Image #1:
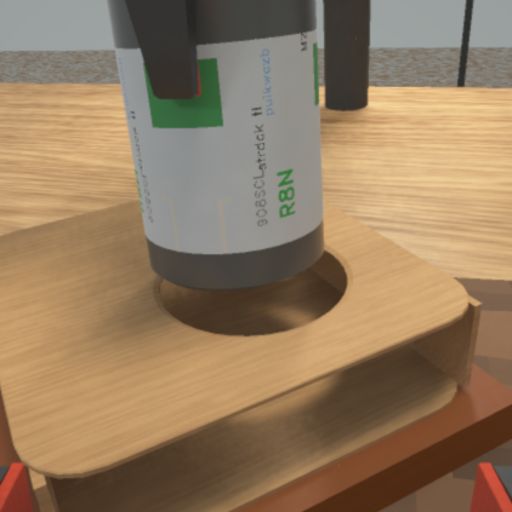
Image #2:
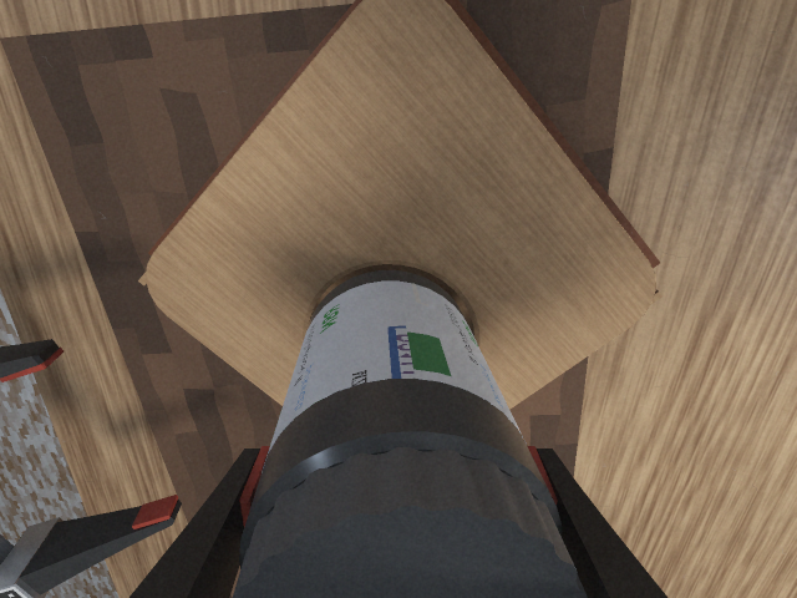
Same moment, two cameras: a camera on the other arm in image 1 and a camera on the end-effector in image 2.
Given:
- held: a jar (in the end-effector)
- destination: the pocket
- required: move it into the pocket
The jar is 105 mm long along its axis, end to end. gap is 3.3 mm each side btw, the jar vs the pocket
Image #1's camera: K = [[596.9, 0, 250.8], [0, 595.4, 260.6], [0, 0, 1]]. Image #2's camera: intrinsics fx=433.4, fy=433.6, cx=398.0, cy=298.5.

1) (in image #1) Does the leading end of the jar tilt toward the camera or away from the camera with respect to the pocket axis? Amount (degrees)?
Toward, 6°
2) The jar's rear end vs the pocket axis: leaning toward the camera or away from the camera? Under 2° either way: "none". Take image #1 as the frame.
Away
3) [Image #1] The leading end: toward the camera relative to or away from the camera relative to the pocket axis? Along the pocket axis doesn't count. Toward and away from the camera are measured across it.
Away
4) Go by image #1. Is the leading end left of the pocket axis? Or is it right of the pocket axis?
Left
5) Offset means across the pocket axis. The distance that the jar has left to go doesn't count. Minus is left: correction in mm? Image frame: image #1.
4.8 mm
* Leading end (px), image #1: [237, 254]
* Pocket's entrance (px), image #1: [252, 277]
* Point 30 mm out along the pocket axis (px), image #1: [247, 202]
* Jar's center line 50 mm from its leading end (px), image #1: [223, 115]
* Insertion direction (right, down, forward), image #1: [0.07, 0.87, 0.50]
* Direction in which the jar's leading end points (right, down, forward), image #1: [0.08, 0.91, 0.40]
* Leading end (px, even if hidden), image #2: [387, 345]
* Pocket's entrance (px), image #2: [390, 344]
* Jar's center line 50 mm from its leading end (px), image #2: [394, 428]
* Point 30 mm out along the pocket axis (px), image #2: [386, 387]
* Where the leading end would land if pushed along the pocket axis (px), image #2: [389, 333]
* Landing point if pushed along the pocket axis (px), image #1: [239, 276]
